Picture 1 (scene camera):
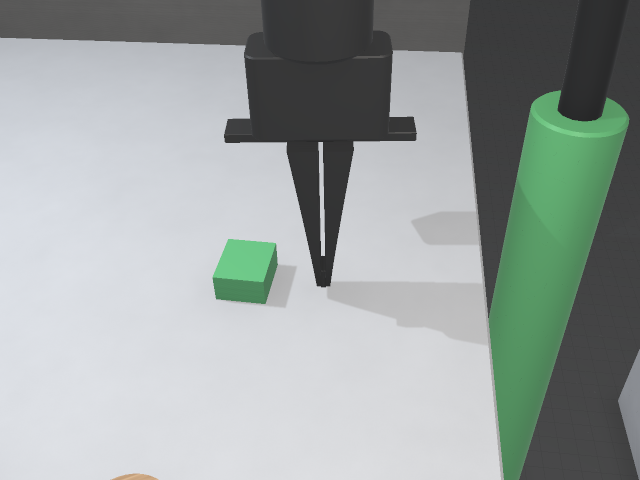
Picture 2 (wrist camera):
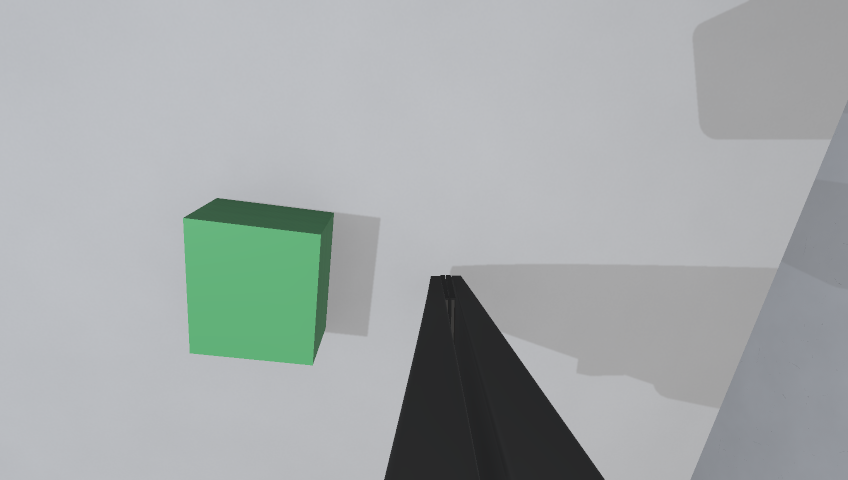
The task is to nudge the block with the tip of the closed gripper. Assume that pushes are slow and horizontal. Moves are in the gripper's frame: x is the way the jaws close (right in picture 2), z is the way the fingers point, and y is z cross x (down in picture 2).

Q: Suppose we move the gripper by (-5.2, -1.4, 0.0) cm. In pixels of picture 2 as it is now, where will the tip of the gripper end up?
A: (277, 259)

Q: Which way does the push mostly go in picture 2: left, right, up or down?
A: left

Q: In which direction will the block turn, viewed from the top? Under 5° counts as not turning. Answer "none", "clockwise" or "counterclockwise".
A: counterclockwise

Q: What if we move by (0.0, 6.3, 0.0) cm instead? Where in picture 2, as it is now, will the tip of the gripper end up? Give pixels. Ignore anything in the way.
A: (443, 449)

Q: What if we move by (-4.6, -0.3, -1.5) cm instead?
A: (289, 317)

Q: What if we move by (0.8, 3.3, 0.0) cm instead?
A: (466, 381)
